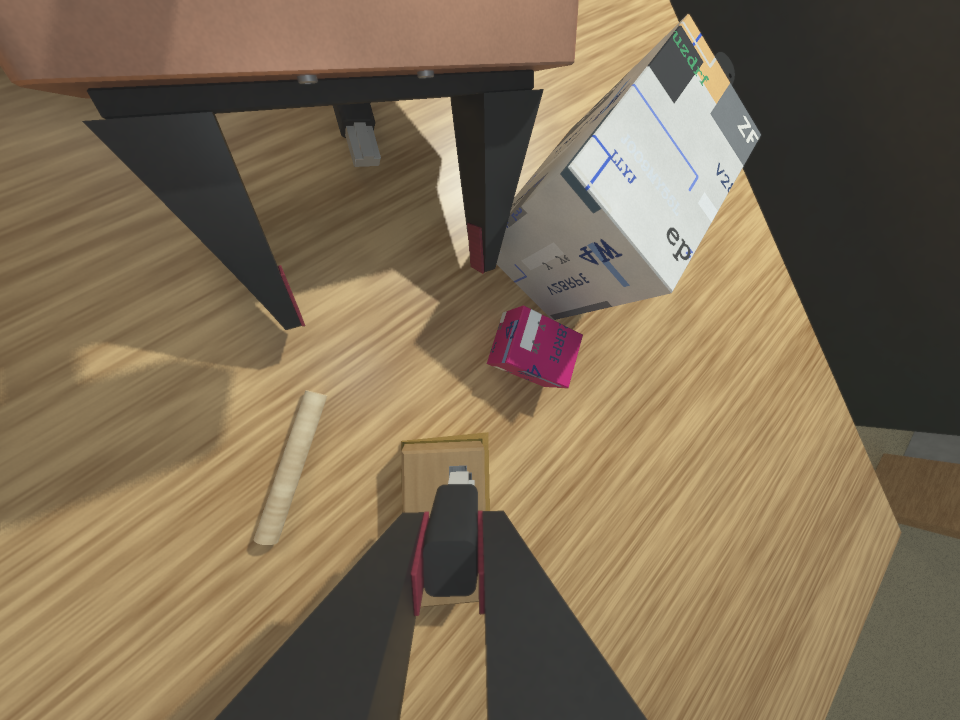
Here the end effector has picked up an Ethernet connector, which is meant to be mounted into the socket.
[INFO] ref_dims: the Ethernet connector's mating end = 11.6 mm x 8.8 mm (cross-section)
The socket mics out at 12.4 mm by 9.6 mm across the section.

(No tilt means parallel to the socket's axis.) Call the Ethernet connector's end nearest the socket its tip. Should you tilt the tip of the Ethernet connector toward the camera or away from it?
away

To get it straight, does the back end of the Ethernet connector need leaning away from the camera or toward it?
Toward the camera

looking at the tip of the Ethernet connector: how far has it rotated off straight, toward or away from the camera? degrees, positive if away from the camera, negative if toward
-4°

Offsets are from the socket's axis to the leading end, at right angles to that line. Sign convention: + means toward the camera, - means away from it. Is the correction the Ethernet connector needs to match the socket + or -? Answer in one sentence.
The correction is -.

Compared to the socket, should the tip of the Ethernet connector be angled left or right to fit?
Left.

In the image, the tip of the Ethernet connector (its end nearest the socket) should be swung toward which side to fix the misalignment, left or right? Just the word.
left
